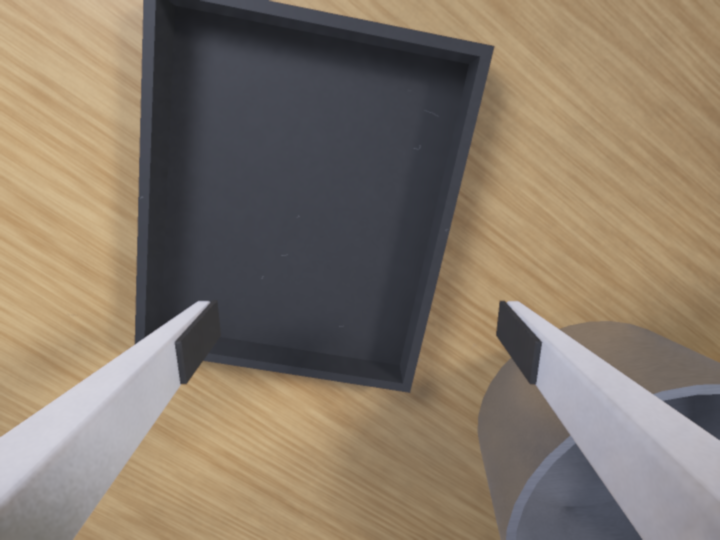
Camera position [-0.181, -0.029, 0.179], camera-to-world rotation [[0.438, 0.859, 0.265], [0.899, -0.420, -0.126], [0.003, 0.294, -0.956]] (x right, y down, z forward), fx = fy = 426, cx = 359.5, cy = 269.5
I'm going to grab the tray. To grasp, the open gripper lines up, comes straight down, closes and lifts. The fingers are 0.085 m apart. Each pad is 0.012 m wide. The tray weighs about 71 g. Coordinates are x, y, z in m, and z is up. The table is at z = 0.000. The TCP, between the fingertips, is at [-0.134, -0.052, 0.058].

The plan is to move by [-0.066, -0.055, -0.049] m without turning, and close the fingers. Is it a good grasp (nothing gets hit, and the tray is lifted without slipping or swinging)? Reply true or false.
true

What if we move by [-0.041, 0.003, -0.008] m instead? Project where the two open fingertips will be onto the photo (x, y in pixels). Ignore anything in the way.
[163, 187] and [448, 188]

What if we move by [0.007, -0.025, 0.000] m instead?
[163, 367] and [430, 367]

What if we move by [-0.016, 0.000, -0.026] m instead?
[219, 250] and [458, 250]

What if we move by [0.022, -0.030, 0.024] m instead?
[140, 461] and [449, 461]

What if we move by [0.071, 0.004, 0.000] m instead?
[336, 482] and [579, 482]

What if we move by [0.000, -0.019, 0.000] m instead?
[167, 342] and [440, 342]
